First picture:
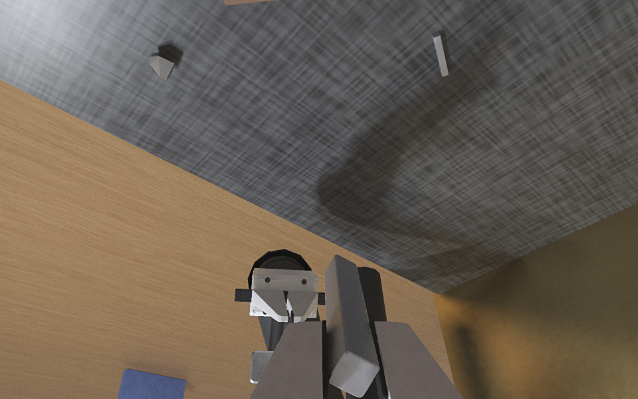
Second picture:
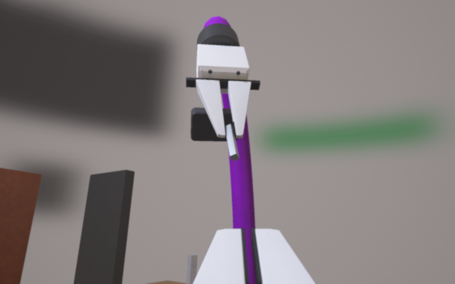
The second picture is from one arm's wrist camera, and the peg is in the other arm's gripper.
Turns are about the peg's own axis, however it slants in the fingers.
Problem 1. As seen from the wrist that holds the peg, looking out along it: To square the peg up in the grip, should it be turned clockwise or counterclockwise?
counterclockwise
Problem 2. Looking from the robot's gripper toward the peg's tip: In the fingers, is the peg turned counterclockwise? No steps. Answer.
no
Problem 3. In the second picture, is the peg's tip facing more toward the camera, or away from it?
toward
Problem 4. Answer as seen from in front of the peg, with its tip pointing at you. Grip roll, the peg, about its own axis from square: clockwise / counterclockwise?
counterclockwise
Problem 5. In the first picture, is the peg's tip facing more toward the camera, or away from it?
away
